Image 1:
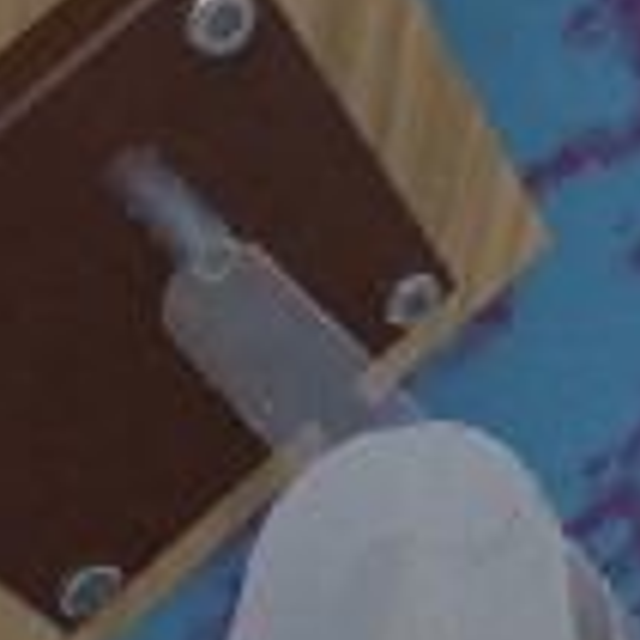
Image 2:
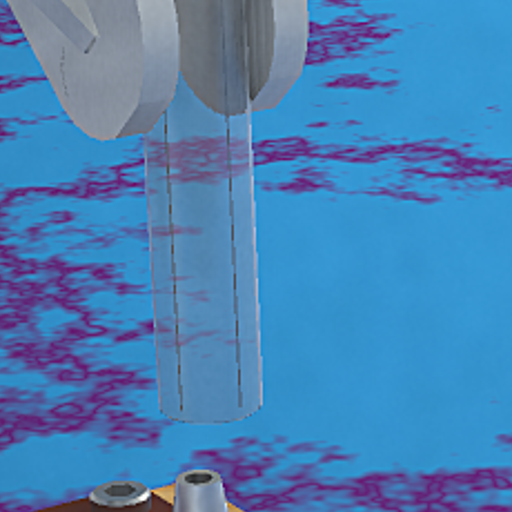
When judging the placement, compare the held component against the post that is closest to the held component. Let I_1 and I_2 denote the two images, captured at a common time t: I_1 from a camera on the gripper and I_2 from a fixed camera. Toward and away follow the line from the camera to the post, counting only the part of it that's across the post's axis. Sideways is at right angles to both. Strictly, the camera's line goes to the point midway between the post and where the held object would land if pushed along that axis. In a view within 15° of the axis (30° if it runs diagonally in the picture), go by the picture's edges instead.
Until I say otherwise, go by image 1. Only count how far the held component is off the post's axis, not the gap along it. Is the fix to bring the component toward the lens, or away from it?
Away from the lens, 3.1 mm.
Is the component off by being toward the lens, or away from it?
Toward the lens, 3.1 mm.
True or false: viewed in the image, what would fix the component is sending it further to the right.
True
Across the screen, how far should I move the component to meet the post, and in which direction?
2.0 mm to the right
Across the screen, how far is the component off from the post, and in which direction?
2.0 mm to the left
